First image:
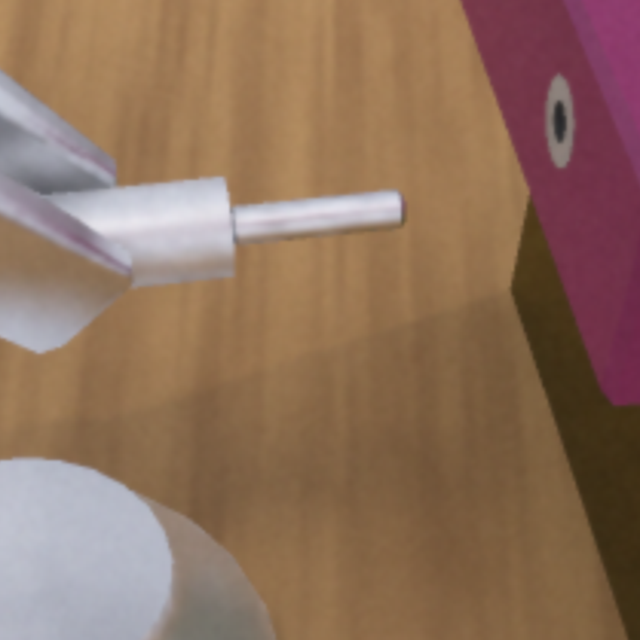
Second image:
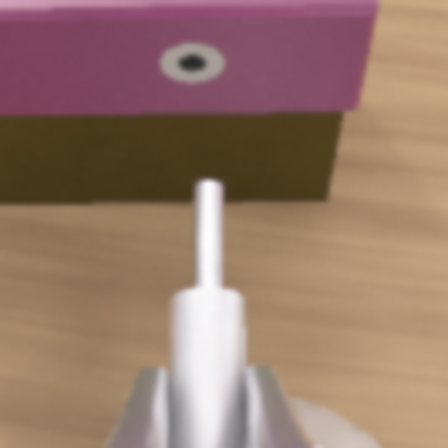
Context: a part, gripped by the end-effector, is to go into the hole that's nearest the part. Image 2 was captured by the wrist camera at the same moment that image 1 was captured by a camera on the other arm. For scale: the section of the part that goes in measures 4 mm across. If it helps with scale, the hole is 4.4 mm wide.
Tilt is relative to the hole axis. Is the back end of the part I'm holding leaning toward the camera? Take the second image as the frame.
No.
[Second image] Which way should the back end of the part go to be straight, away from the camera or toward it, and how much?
Toward the camera, 5 degrees.
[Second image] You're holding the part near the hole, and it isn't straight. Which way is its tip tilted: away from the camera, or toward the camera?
toward
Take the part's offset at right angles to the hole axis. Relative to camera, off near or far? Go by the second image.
Far
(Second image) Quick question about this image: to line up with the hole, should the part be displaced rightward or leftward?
It should be displaced leftward.
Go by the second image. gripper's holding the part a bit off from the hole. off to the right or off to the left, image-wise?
to the right
